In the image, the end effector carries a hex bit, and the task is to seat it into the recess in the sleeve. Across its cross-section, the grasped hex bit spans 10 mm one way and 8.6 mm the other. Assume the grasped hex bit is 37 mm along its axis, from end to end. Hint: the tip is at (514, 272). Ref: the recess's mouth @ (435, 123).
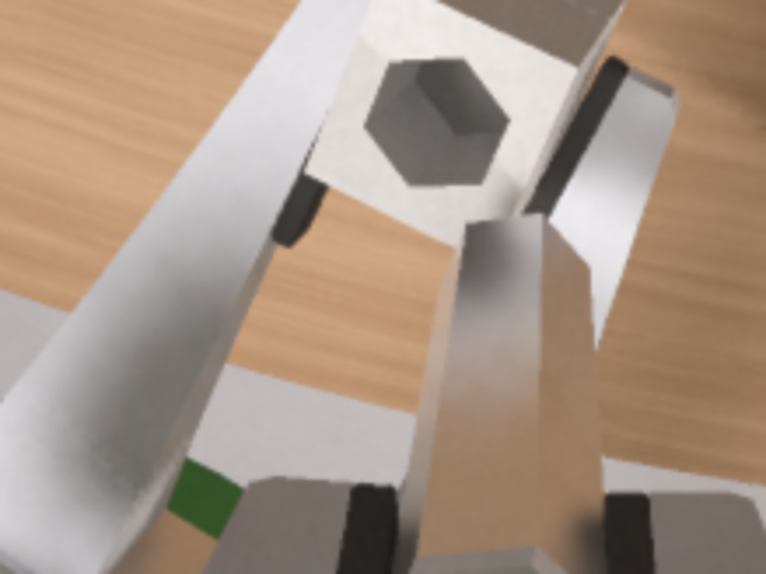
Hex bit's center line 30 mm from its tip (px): (499, 543)
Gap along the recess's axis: 2.9 mm
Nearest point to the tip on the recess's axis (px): (423, 136)
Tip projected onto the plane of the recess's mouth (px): (524, 255)
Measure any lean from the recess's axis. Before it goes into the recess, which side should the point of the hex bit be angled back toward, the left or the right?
It should be angled back toward the right.
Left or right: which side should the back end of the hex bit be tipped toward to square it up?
Left
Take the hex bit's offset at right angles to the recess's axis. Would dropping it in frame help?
No
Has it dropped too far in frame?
Yes
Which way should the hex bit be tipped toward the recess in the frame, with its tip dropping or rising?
dropping
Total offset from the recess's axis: 10.9 mm
